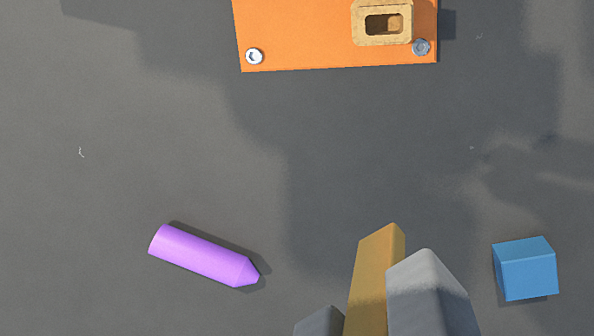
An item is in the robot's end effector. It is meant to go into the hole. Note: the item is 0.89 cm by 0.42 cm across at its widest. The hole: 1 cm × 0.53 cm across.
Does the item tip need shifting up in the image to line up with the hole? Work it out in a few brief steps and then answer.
Tip at [381, 238], hole at [384, 24]
Gap along the axis ≈ 40.4 mm
Pushed straight in, it lands at [376, 158]
Its miss has a component of 133.8 px down in the image
Scale that way ≈ 3.56 px/mm
Offset = 133.8 / 3.56 = 37.6 mm
=> yes

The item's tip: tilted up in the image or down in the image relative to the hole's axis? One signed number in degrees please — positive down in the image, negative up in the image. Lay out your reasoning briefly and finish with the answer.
Tip at [381, 238]
20 mm back along its center line: [373, 323]
If it were straight, that would be at [387, 317]
The difference has a component of 7.0 px down in the image
At about 5.47 px/mm, that's 7.0 / 5.47 = 1.3 mm
Its tail end leans asin(1.3 / 20) = 4° that way, so its tip points up in the image
=> -4

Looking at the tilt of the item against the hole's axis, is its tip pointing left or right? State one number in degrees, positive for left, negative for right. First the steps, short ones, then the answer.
Tip at [381, 238]
20 mm back along its center line: [373, 323]
If it were straight, that would be at [387, 317]
The difference has a component of 13.5 px left
At about 6.86 px/mm, that's 13.5 / 6.86 = 2.0 mm
Its tail end leans asin(2.0 / 20) = 6° that way, so its tip points right
=> -6

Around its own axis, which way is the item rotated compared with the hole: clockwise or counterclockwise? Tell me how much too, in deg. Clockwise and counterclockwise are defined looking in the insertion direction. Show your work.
Across its tip, its midline runs from [363, 248] to [400, 228]
Matched to the hole, that would run from [358, 238] to [404, 239]
So it's rolled about 35° counterclockwise
=> counterclockwise, 35°

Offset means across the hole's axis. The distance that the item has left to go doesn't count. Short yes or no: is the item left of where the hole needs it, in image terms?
Yes

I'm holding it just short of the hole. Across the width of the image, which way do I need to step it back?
To the right.

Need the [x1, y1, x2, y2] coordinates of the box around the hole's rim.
[364, 12, 403, 35]

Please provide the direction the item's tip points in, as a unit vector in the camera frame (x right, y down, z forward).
[0.15, -0.37, 0.92]

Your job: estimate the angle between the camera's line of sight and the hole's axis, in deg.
5°

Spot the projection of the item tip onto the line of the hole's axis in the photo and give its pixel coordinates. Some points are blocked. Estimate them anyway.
[395, 40]
